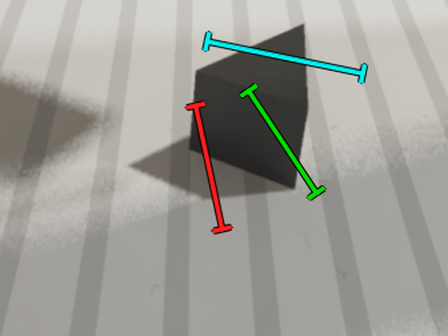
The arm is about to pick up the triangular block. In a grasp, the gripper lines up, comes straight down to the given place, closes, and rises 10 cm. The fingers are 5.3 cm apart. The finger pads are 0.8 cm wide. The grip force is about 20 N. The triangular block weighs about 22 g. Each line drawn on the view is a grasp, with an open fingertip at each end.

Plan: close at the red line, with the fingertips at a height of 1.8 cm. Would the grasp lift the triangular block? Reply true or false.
false
